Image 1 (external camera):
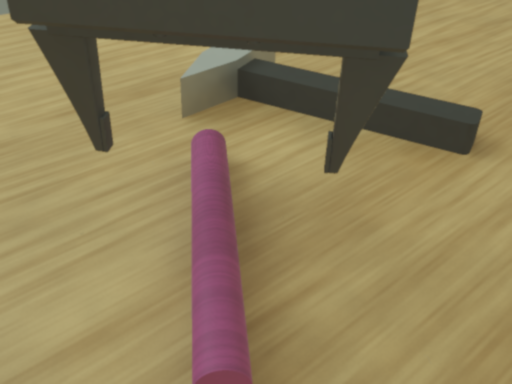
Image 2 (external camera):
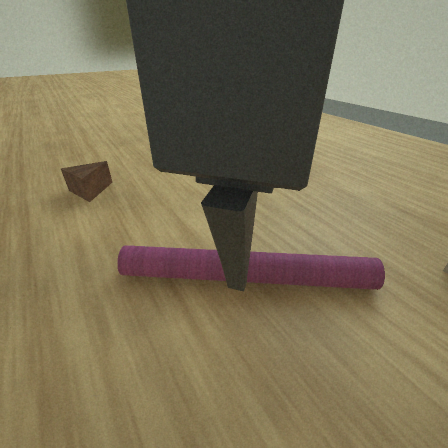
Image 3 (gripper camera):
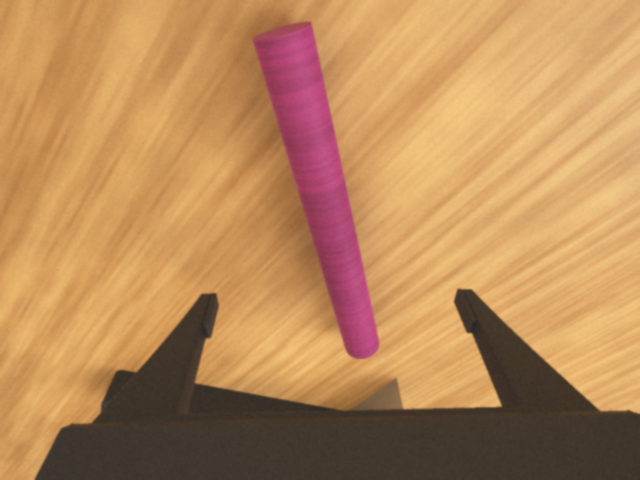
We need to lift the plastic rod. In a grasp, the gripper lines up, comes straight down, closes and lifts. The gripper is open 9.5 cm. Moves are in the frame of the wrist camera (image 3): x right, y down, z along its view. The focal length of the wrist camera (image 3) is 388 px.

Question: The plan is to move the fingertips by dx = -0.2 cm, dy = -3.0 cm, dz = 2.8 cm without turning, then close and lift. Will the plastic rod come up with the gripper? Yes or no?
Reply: Yes

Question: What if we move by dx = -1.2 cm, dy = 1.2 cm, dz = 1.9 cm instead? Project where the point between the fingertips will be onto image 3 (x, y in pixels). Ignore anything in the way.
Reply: (308, 316)

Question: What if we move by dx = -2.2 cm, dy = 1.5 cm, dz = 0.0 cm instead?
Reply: (283, 333)

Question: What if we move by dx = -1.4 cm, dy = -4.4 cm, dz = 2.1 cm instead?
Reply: (303, 194)
